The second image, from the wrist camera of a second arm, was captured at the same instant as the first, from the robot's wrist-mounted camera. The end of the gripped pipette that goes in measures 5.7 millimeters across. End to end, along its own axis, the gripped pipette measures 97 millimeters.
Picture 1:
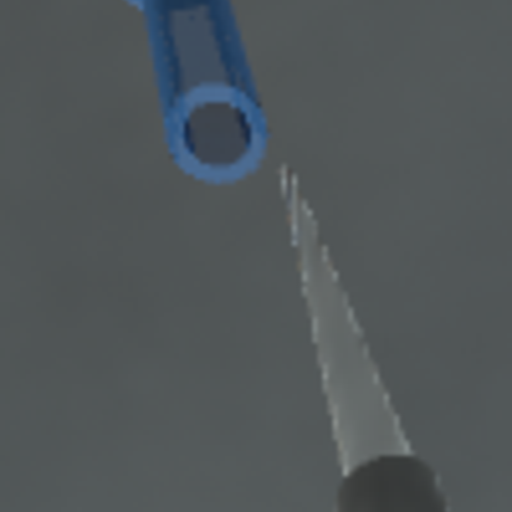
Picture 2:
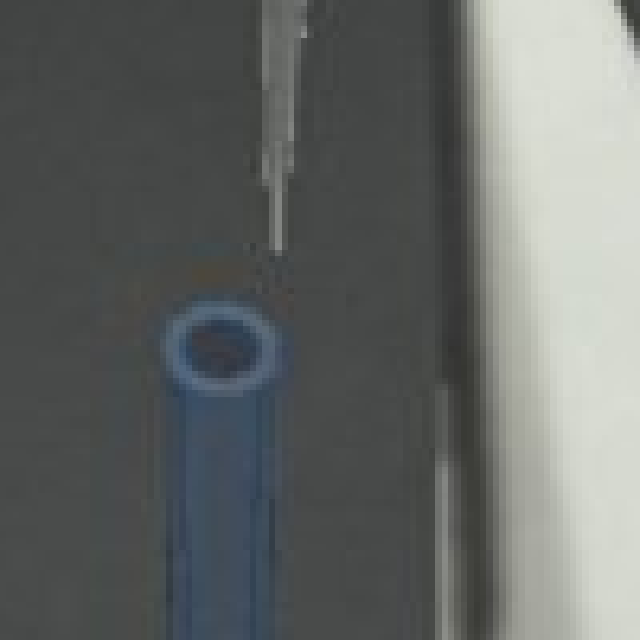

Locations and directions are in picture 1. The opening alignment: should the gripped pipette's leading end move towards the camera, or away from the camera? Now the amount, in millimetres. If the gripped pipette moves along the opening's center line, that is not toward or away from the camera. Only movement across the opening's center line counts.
towards, 1.1 mm
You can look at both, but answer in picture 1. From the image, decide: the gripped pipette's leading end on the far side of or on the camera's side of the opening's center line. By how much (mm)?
far side, 1.1 mm
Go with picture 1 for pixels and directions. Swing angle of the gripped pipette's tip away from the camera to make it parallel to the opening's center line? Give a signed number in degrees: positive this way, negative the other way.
0
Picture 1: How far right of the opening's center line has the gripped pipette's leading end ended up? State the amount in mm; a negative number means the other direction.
5.7
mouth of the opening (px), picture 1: (217, 134)
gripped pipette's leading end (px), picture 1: (285, 171)
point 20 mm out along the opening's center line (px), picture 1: (238, 225)
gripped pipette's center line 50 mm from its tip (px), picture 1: (376, 459)
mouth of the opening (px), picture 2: (221, 348)
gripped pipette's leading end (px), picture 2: (275, 247)
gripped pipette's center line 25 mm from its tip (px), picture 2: (282, 34)
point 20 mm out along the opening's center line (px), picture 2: (222, 189)
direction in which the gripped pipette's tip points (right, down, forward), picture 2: [0.01, 0.78, 0.62]
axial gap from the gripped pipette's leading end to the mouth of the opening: 9.2 mm
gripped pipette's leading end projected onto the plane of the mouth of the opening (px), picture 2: (273, 317)
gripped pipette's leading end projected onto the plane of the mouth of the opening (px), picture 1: (273, 132)
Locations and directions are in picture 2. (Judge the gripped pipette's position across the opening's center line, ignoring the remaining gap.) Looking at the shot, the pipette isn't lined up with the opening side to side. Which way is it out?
Right
